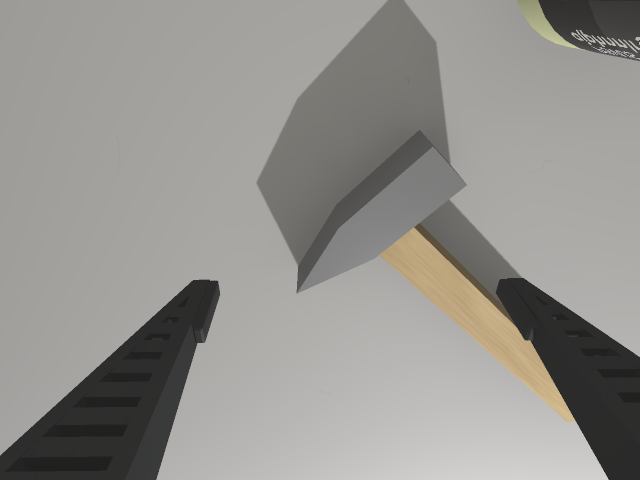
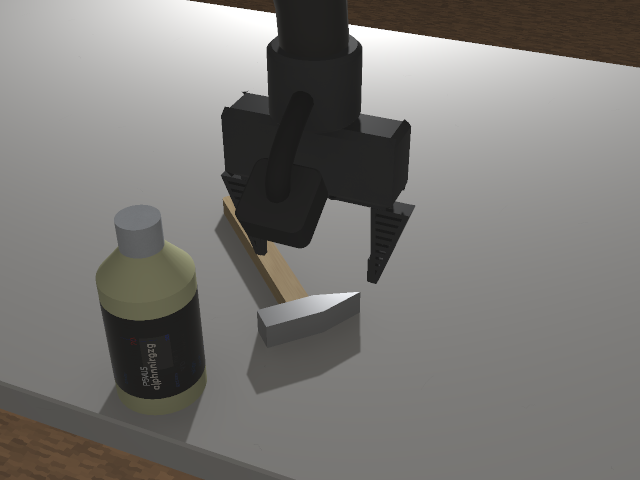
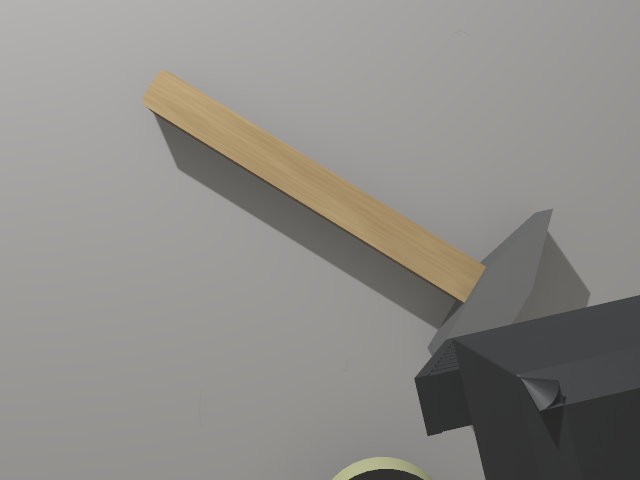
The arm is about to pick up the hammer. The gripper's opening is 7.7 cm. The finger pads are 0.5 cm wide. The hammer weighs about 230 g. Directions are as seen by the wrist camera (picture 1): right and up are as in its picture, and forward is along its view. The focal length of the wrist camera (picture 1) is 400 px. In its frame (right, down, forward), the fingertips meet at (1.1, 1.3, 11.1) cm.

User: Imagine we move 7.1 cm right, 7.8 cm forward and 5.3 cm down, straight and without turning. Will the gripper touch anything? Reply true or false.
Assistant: false

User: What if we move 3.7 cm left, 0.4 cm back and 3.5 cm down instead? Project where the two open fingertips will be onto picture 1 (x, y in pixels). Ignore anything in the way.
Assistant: (77, 421) and (366, 418)

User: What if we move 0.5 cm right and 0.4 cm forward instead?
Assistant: (240, 285) and (507, 283)

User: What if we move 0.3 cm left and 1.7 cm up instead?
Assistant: (210, 225) and (487, 224)
